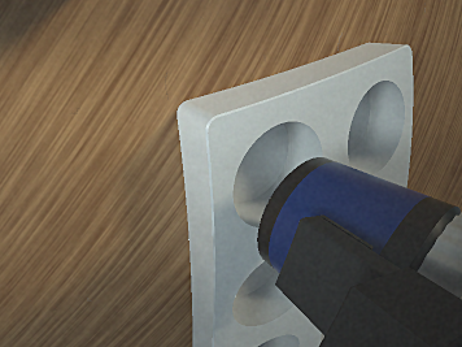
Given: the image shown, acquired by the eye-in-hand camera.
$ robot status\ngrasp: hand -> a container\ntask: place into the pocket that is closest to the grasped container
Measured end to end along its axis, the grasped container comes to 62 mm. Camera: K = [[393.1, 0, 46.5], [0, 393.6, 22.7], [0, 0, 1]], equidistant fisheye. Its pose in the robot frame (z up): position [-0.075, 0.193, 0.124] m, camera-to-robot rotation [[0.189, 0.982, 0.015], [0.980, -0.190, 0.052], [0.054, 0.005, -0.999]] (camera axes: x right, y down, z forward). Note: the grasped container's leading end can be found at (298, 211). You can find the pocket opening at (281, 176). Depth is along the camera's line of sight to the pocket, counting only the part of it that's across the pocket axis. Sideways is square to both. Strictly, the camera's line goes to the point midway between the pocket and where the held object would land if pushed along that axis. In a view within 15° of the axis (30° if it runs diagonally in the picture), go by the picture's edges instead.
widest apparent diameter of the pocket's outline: 115 px
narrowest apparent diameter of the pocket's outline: 77 px
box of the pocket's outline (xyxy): [233, 121, 322, 227]
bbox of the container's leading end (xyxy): [258, 161, 331, 256]
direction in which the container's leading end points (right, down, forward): [-0.17, -0.01, 0.99]
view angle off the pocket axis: 44°
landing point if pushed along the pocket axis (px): (273, 193)
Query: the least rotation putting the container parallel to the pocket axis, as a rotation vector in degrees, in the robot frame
[6, -2, 0]
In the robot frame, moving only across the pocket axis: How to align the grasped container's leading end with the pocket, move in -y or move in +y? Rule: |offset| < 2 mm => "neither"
+y
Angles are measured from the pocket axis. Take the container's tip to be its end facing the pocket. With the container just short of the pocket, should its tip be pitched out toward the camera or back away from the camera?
Back away from the camera
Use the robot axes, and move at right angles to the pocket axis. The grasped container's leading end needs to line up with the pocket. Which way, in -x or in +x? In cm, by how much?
-x, 0.52 cm
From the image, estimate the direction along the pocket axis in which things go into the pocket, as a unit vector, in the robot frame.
[0.00, 0.00, -1.00]
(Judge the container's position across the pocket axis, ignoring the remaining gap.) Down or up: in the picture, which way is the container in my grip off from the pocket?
down
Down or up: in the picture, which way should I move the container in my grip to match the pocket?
up
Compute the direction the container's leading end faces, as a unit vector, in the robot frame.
[-0.03, -0.11, -0.99]
